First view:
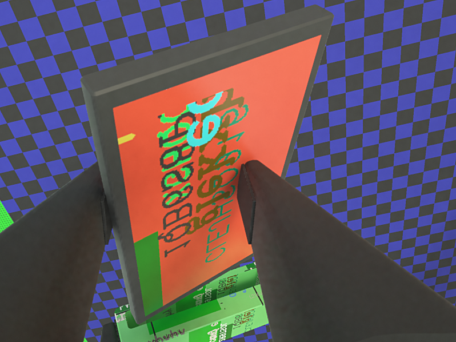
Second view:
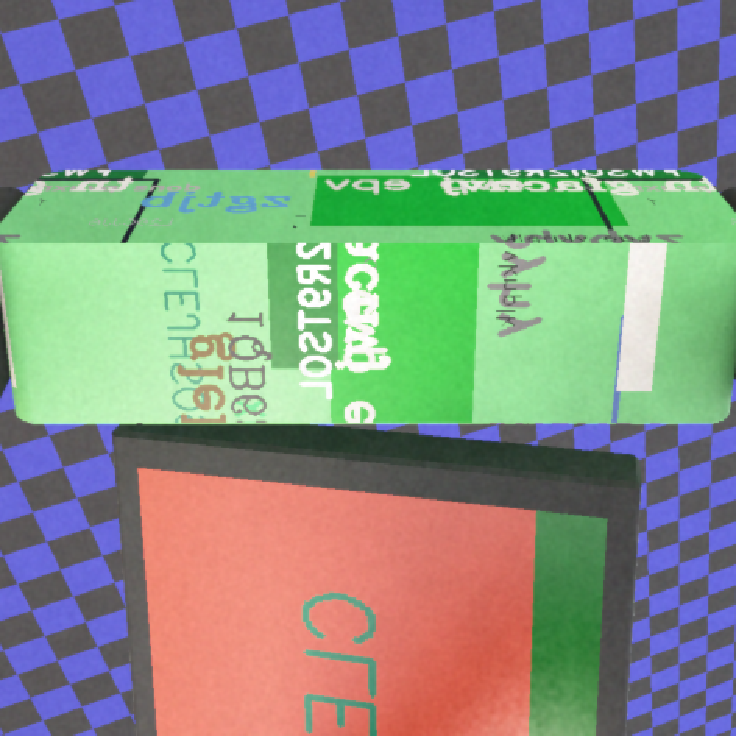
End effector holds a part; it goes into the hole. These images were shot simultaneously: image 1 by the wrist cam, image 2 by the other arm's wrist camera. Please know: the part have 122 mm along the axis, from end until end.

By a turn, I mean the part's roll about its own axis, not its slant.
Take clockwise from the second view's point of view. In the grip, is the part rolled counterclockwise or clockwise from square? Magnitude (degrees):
Clockwise, 31°
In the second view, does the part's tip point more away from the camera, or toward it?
Toward
